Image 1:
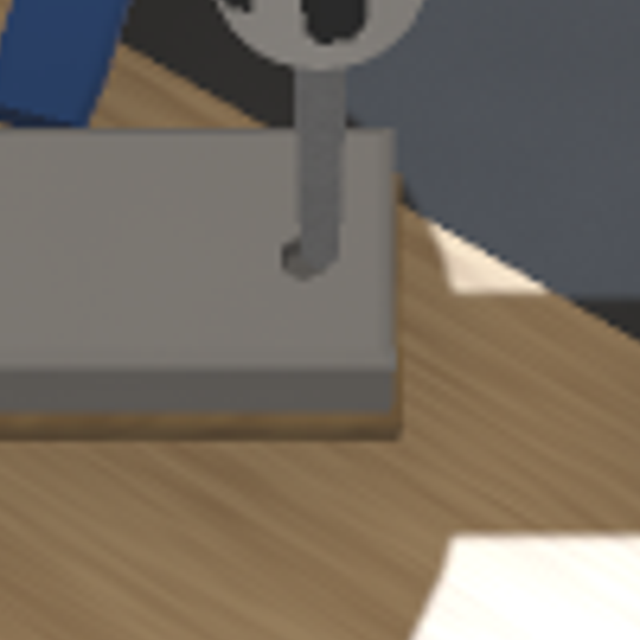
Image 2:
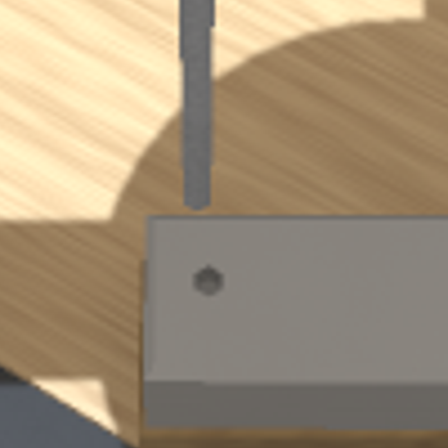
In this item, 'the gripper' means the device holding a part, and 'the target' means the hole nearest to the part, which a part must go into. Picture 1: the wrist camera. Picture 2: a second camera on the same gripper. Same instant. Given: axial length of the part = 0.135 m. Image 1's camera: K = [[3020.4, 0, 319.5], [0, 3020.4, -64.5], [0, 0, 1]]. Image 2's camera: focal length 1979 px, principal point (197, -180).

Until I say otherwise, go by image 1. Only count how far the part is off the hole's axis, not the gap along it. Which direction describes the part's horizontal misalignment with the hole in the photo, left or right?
Right
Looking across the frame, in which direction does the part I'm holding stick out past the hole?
To the right.
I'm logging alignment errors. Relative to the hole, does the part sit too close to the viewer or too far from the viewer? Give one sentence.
It sits too close to the viewer.
